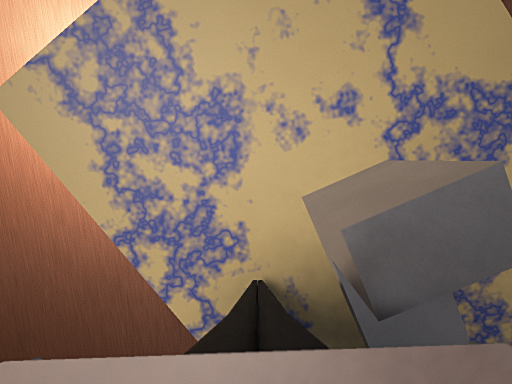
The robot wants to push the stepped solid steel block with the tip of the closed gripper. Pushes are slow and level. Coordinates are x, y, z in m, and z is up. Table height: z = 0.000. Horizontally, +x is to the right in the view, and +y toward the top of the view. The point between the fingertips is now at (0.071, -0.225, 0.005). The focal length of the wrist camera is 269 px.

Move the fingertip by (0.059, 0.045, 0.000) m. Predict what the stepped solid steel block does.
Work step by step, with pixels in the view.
The push goes from (257, 285) to (380, 197).
In the view, it goes mostly right.
The center of mass is at (387, 249). Projected to the push's height, it's at (369, 236).
The push's line passes above the center of mass.
Pushing right, above the center of mass, turns it clockwise.
Answer: It slides, and turns clockwise by about 55° (seen from above).
